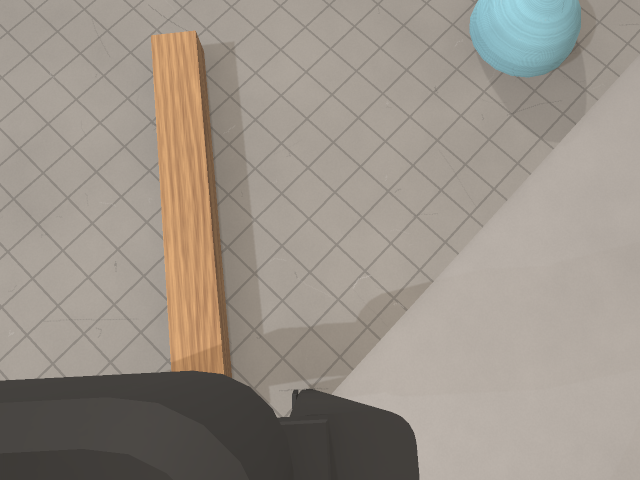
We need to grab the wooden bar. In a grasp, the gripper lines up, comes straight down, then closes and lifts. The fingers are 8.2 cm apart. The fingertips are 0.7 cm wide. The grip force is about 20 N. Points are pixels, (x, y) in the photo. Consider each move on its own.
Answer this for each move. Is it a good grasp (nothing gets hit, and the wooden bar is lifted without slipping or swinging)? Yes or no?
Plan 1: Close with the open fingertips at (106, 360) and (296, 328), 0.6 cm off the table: Yes
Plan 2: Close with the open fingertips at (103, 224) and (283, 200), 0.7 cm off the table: Yes
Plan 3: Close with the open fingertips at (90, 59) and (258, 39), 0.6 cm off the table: Yes
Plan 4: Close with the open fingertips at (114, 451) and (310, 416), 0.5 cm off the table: No
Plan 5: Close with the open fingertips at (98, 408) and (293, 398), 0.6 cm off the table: Yes
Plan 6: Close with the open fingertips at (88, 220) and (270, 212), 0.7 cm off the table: Yes
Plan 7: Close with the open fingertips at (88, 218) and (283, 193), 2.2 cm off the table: No
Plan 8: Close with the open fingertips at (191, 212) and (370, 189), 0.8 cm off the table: No
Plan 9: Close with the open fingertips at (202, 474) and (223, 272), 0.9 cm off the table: No
